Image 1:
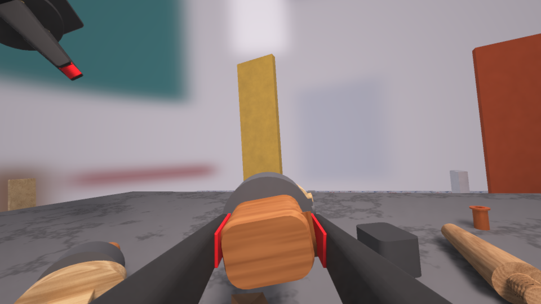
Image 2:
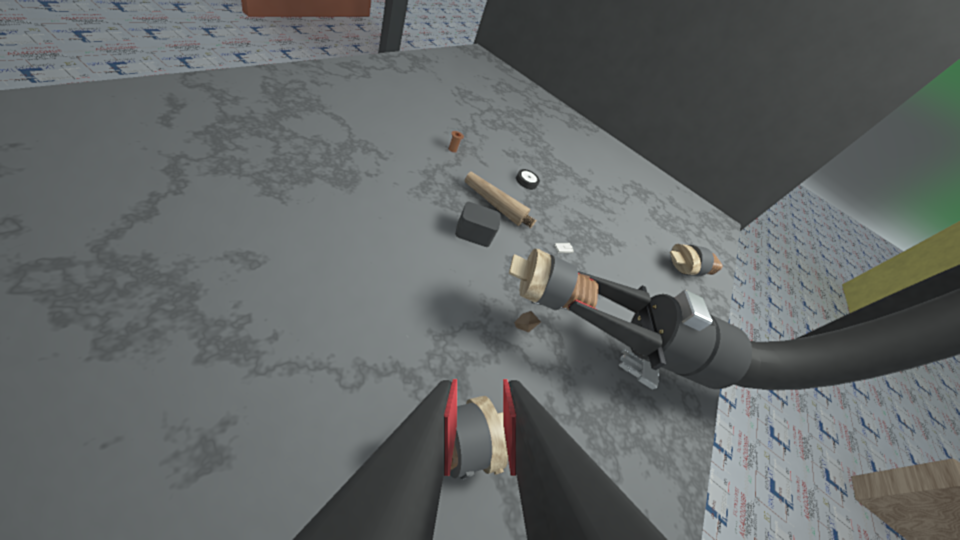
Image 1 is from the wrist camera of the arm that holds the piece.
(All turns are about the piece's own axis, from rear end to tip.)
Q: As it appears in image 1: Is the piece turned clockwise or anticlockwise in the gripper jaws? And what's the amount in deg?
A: 10° anticlockwise

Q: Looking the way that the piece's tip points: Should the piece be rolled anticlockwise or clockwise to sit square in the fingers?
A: Clockwise

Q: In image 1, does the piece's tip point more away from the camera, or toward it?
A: Away
